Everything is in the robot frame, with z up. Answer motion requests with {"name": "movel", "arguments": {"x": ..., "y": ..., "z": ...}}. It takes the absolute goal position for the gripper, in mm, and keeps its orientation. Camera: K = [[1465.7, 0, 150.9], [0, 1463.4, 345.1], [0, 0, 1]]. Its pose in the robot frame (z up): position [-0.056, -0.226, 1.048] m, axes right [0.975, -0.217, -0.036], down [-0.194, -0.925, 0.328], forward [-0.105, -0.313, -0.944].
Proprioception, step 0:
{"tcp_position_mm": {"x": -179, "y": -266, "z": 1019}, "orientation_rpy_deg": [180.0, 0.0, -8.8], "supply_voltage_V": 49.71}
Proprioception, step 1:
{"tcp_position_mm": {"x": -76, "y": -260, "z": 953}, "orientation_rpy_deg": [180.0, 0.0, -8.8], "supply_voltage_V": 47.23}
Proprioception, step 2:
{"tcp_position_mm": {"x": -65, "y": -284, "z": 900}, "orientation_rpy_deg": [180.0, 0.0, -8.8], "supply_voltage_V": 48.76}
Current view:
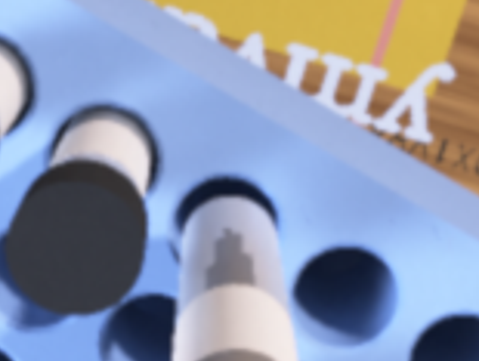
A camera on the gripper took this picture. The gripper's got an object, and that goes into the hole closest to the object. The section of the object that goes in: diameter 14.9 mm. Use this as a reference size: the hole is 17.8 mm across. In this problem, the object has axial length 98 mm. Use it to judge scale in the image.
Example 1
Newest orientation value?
[180.0, 0.0, -8.8]
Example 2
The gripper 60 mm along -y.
{"name": "movel", "arguments": {"x": -65, "y": -344, "z": 900}}
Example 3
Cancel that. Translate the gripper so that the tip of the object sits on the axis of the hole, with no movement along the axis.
{"name": "movel", "arguments": {"x": -66, "y": -285, "z": 900}}
